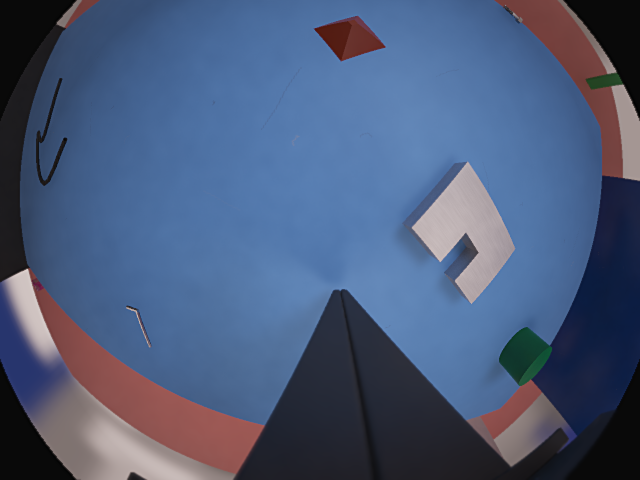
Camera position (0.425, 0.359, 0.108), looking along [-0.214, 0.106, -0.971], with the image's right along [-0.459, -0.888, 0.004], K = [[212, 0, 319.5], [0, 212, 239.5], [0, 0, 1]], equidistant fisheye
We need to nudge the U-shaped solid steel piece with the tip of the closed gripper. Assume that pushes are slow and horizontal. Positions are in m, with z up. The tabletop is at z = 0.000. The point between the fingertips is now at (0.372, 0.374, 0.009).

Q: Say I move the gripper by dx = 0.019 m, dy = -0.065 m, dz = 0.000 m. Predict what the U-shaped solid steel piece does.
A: It slides, and turns clockwise by about 20° (seen from above).

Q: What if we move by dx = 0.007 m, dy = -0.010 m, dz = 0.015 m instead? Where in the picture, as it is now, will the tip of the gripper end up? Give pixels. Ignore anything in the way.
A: (356, 287)
